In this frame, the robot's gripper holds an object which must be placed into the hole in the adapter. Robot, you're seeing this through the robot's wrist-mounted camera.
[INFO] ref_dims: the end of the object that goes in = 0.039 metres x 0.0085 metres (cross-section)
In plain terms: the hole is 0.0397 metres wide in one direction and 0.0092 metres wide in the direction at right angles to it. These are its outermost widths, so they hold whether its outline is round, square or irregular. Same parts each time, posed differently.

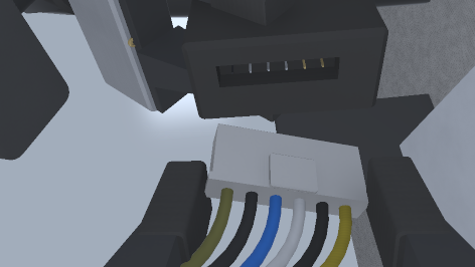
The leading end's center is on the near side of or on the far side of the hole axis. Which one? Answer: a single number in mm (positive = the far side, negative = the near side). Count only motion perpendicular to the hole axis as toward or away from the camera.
2.4
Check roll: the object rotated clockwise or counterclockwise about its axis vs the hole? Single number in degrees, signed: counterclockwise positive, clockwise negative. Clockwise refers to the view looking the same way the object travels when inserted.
-18
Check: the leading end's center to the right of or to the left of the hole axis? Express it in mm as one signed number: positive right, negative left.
0.0
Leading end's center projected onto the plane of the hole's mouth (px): (278, 78)

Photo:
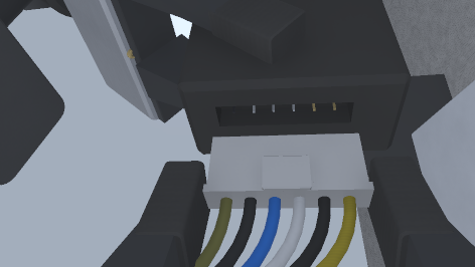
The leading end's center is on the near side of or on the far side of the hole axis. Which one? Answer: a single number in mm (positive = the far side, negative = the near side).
0.0
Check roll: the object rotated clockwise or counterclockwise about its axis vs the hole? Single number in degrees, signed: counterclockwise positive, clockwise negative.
0
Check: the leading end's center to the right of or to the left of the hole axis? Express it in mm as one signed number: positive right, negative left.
0.0
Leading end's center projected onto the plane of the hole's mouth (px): (283, 114)

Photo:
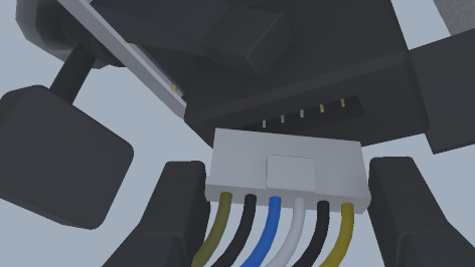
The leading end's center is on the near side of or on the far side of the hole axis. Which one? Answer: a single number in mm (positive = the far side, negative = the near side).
0.8
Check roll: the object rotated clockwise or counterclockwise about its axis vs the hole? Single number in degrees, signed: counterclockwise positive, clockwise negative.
-33
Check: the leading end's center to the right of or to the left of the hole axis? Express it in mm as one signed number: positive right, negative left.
-2.0
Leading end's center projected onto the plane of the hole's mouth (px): (285, 125)

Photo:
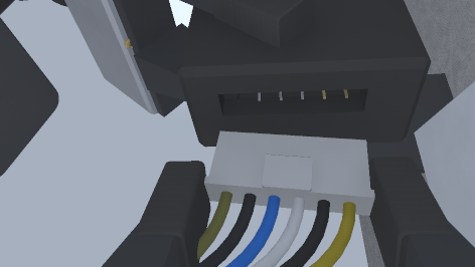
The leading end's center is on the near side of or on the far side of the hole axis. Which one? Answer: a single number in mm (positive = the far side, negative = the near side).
8.4
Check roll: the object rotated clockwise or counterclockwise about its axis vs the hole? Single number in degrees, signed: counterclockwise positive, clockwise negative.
0
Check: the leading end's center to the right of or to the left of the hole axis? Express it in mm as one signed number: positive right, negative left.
-0.8
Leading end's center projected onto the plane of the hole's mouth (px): (290, 122)

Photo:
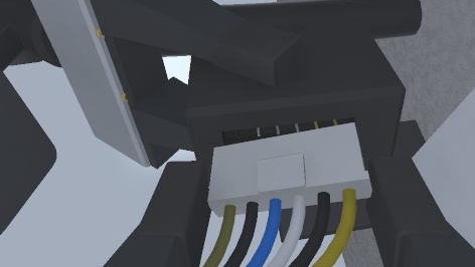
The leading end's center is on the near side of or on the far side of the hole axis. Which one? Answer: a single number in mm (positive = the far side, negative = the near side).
-5.9
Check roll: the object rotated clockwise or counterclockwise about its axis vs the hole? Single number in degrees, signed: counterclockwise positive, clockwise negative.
14
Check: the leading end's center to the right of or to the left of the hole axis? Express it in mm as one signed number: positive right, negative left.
-1.5
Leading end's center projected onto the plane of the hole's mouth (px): (281, 122)

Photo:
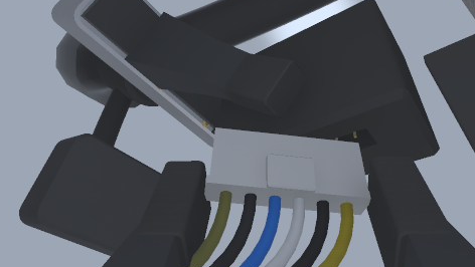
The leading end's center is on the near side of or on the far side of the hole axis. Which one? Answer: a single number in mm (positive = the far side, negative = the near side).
-16.5
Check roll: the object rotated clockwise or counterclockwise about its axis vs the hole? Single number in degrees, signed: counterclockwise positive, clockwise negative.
-42
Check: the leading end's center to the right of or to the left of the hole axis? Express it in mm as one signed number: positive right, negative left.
-7.5
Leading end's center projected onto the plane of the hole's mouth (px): (284, 125)

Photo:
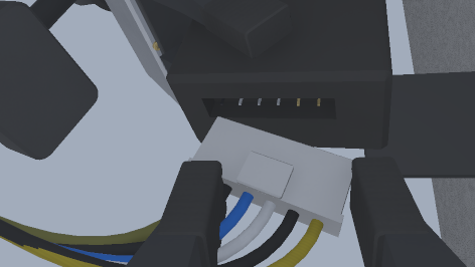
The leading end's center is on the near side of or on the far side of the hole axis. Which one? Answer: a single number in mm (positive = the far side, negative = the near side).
-1.2
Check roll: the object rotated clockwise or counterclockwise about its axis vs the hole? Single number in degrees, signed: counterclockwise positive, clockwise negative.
-8
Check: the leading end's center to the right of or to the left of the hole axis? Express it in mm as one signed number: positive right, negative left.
6.3
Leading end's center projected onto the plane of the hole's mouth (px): (288, 109)

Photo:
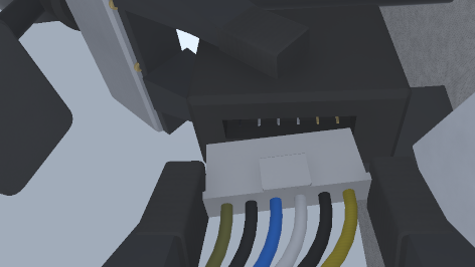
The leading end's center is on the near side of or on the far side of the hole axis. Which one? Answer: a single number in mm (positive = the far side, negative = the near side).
-4.9
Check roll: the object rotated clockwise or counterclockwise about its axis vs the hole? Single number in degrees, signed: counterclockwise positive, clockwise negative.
0
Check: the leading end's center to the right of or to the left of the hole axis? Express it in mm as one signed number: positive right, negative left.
-3.1
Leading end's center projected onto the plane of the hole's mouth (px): (277, 117)
